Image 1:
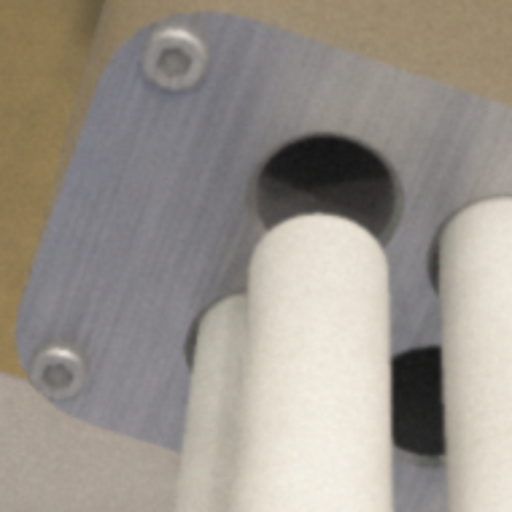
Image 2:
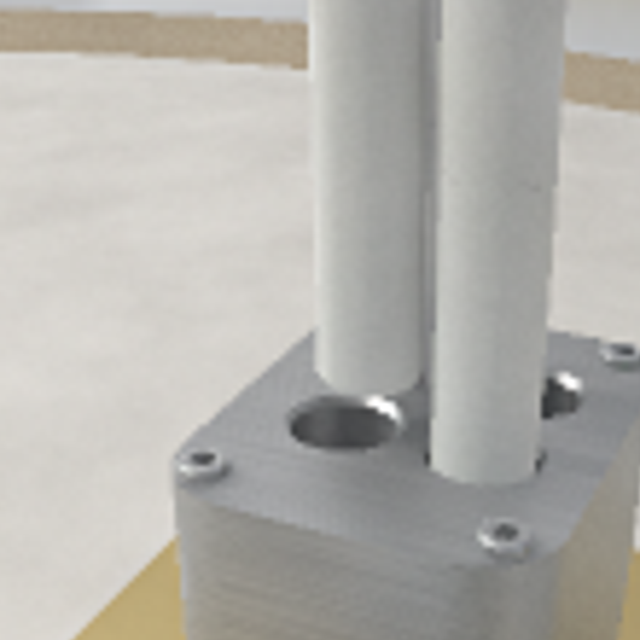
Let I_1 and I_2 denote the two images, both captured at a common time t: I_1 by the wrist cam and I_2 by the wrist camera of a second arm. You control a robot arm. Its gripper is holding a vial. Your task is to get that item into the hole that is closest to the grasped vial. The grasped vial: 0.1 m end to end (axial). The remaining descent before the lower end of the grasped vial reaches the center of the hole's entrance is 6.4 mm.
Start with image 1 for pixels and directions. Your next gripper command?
Move the vial 3.1 mm closer to the camera. Then guide it straight in.
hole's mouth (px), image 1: (324, 202)
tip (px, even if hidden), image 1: (318, 268)
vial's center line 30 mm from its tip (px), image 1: (311, 477)
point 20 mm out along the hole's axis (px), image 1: (318, 325)
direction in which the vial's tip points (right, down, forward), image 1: [0.04, -0.49, 0.87]
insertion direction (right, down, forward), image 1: [0.05, -0.50, 0.87]
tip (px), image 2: (370, 375)
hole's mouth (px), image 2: (344, 421)
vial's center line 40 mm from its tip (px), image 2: (367, 34)
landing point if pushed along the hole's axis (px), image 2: (369, 424)
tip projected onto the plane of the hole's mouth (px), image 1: (320, 231)
